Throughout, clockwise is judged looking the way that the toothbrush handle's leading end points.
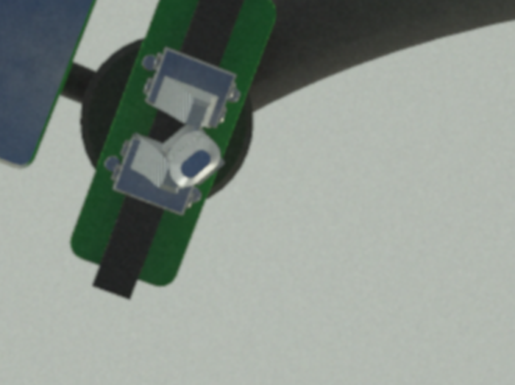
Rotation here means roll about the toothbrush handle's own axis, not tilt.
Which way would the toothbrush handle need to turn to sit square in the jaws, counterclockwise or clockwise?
clockwise
